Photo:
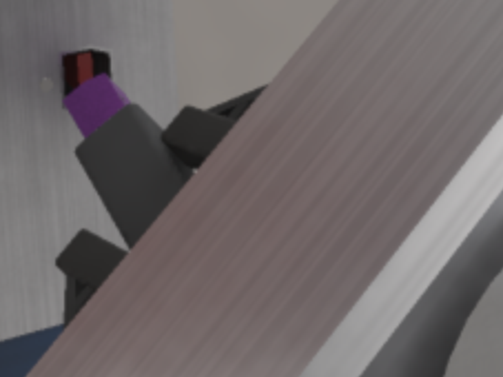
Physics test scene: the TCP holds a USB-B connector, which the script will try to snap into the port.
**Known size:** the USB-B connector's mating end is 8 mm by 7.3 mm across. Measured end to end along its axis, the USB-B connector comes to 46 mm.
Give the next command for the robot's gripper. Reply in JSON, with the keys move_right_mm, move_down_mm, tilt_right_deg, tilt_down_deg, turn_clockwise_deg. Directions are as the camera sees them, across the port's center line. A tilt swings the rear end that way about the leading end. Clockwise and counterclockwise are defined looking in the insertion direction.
{"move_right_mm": 0.3, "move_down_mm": -2.1, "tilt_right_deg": 1, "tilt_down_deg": -15, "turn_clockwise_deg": 37}
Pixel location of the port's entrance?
(87, 75)
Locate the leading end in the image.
(95, 98)
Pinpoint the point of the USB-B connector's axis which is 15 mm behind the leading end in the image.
(132, 158)
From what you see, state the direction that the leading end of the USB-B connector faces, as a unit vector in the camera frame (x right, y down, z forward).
[-0.41, -0.47, 0.78]
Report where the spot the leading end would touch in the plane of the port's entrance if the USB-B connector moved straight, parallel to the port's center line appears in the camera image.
(86, 89)
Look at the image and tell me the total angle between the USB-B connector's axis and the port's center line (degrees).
15°
